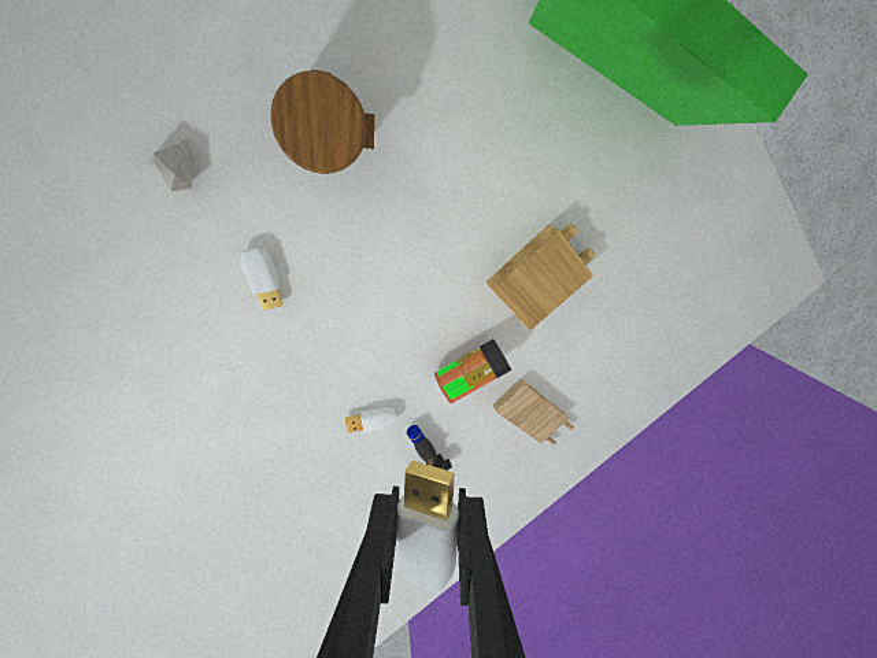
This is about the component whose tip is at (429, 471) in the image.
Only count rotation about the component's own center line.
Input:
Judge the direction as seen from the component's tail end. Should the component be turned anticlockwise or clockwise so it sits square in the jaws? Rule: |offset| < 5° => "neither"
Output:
Clockwise
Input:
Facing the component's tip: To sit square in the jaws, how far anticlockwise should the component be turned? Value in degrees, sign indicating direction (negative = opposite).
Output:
20
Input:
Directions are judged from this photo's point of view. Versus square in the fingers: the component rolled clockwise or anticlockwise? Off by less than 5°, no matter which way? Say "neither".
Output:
Clockwise
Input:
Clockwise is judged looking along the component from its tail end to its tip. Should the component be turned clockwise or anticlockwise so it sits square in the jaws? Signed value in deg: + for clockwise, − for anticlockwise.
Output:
20
